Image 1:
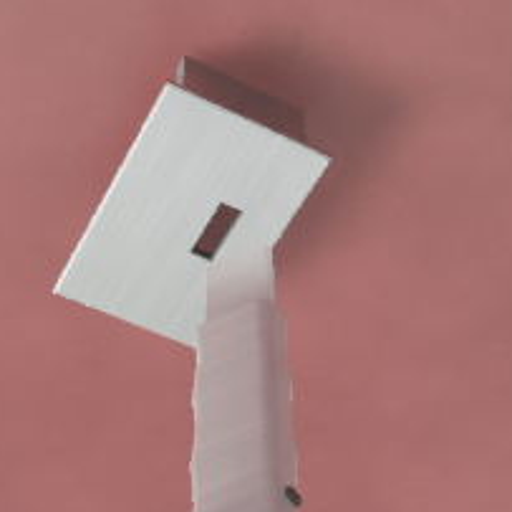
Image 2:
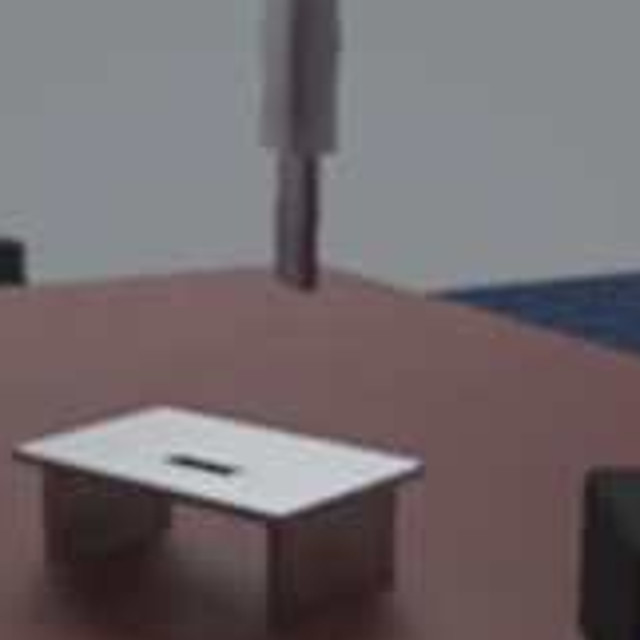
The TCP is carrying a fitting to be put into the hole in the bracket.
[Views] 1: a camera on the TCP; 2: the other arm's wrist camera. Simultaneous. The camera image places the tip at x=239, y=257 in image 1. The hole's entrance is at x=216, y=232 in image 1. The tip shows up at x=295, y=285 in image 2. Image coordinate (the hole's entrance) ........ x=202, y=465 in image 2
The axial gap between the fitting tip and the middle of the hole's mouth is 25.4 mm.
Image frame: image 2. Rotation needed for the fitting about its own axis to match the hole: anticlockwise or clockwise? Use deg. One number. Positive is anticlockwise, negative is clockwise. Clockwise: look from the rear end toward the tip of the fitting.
32
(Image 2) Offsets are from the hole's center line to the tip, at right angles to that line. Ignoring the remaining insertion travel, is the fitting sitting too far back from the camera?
No.
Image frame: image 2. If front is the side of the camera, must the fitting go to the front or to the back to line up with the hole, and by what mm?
To the back, 6.5 mm.
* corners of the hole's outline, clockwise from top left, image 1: x=221, y=204, x=241, y=212, x=210, y=259, x=192, y=251
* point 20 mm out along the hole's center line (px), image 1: x=215, y=304
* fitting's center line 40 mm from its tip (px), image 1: x=243, y=449
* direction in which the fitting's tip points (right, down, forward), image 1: [0.00, -0.58, 0.82]
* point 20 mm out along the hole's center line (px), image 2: x=201, y=317
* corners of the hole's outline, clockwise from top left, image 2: x=161, y=460, x=179, y=455, x=243, y=470, x=225, y=475
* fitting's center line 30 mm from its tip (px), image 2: x=300, y=40
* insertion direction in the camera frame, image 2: [0.00, 0.96, 0.29]
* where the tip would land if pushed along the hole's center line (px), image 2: x=293, y=478
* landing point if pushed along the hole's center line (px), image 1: x=237, y=167
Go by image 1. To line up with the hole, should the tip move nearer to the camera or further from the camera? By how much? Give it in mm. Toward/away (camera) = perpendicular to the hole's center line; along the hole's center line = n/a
further, 13.1 mm
